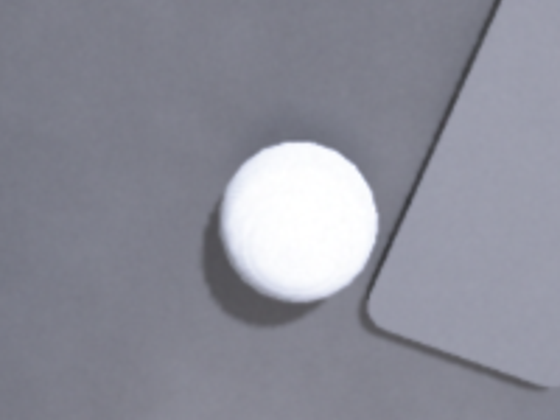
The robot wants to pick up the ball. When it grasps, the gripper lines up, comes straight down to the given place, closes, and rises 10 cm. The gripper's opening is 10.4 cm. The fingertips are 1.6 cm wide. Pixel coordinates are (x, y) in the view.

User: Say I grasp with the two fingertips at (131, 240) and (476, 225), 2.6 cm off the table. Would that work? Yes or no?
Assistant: Yes
